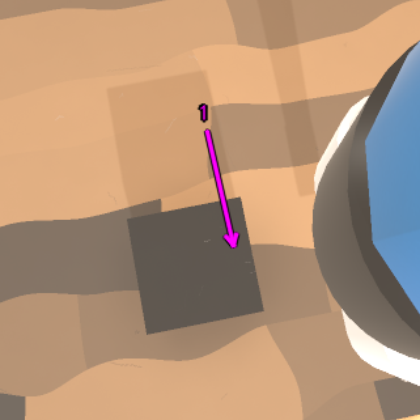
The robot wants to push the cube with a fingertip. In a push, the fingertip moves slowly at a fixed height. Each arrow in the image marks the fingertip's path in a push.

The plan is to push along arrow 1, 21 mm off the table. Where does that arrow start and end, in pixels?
From [207, 131] to [233, 245]

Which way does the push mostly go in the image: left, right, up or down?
down

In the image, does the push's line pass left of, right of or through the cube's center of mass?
Right of it

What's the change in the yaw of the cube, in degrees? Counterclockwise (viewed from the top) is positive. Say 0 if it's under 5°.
-22
